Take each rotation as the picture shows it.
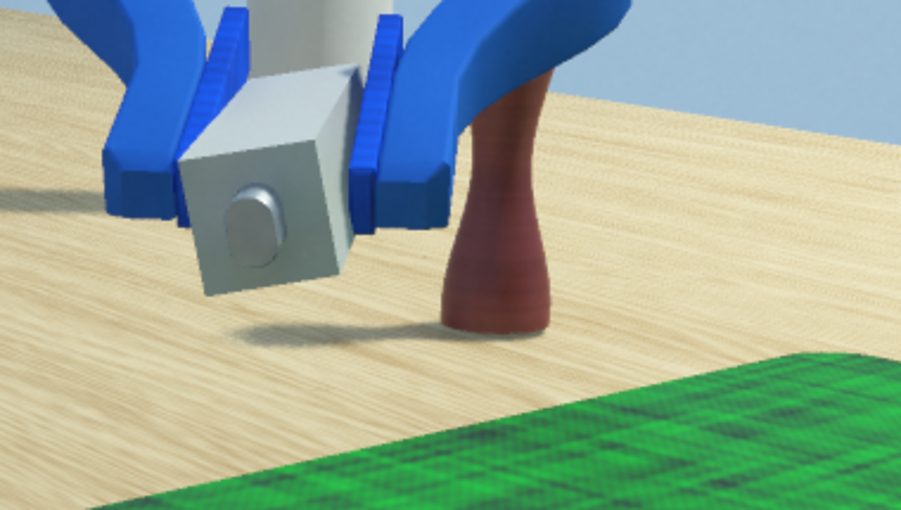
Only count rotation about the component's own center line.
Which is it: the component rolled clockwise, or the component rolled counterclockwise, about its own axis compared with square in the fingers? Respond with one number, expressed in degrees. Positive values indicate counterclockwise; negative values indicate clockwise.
12
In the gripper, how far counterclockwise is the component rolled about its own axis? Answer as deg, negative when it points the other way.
12
